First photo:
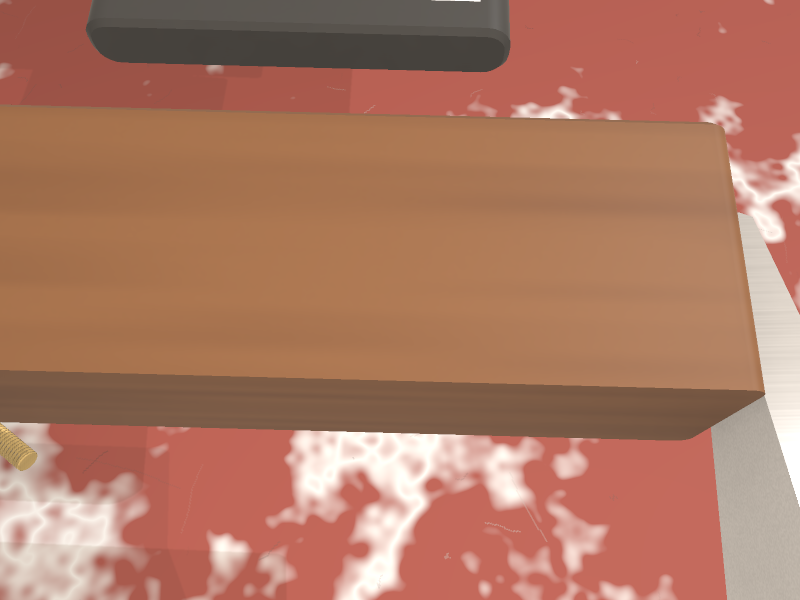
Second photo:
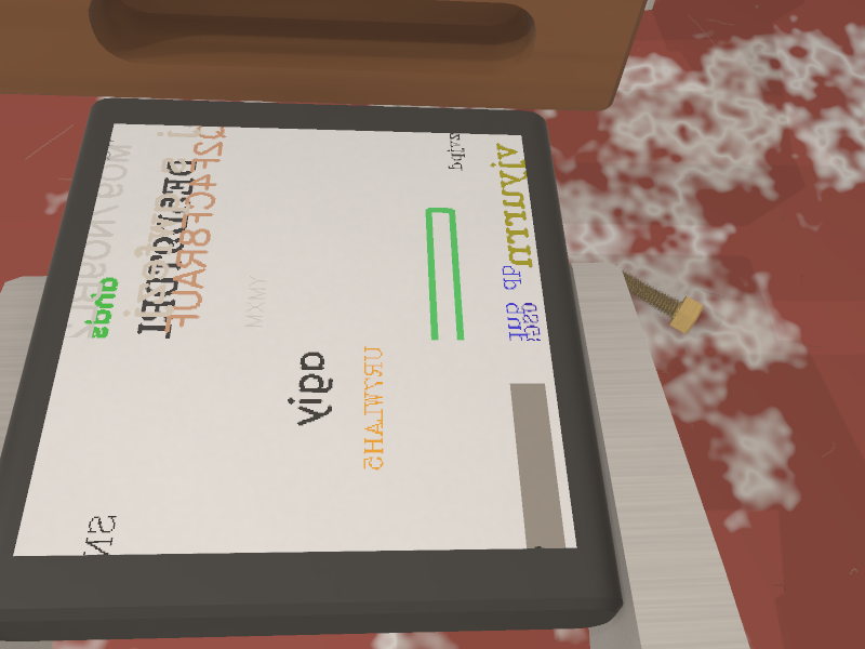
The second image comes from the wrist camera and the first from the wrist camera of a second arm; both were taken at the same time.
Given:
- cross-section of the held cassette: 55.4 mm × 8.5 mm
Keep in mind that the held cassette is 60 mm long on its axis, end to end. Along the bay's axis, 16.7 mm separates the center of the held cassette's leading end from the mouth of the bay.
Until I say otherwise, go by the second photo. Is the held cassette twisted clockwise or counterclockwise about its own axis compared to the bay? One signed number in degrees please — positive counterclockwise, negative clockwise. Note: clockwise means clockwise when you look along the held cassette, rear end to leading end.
0.0

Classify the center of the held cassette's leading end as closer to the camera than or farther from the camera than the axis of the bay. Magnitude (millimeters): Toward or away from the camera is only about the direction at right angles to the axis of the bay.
0.4 mm farther

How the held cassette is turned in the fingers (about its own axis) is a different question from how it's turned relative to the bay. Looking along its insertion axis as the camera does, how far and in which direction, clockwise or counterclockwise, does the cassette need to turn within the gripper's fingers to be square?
It needs to turn 3.5° counterclockwise in the fingers.

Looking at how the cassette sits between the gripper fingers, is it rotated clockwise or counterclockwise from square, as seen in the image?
Clockwise

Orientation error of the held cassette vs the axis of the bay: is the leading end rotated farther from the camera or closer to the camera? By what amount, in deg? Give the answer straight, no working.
0.1° farther

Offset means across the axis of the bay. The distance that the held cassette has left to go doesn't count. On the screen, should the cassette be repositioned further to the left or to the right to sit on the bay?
It should be repositioned further to the left.

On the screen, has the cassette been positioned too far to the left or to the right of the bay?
It has been positioned too far to the right.

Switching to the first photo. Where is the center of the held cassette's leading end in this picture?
(298, 50)

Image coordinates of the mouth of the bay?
(298, 157)

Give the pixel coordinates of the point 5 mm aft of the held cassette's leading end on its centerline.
(301, 20)

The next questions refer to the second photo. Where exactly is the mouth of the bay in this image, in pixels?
(318, 34)

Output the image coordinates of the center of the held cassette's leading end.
(324, 126)

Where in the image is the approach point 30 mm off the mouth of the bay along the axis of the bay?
(309, 205)

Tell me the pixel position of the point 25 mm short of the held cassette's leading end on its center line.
(317, 291)

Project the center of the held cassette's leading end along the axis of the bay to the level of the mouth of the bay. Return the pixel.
(327, 37)

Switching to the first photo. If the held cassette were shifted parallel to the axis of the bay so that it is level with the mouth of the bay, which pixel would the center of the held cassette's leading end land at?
(288, 159)
